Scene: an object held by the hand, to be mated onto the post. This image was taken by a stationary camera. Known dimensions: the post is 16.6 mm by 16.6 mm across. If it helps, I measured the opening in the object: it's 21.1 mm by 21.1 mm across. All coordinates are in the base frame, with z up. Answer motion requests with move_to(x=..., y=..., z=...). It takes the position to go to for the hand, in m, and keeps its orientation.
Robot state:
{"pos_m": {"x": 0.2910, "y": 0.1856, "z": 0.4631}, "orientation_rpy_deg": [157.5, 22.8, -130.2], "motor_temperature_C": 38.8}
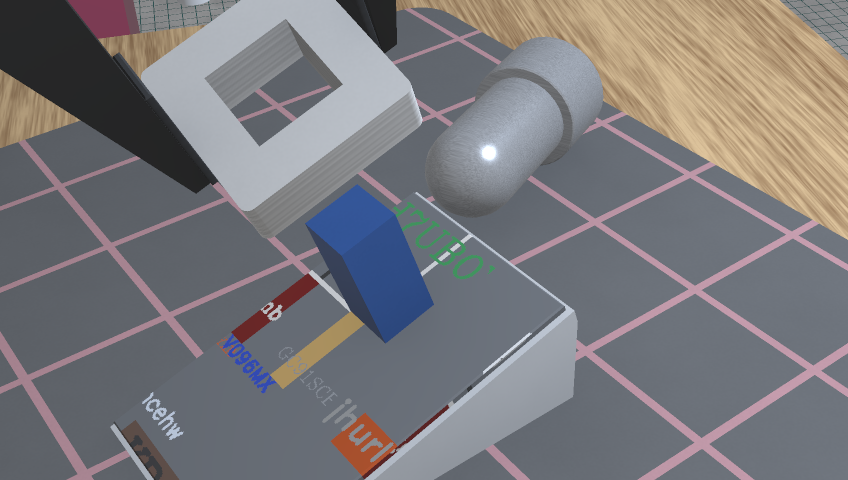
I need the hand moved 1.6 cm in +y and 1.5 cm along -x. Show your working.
Now at {"x": 0.2910, "y": 0.1856, "z": 0.4631}
Move by {"x": -0.0150, "y": 0.0160, "z": 0.0000}
x: 0.2910 - 0.0150 = 0.2760
y: 0.1856 + 0.0160 = 0.2016
z: 0.4631 + 0.0000 = 0.4631
Answer: move_to(x=0.2760, y=0.2016, z=0.4631)
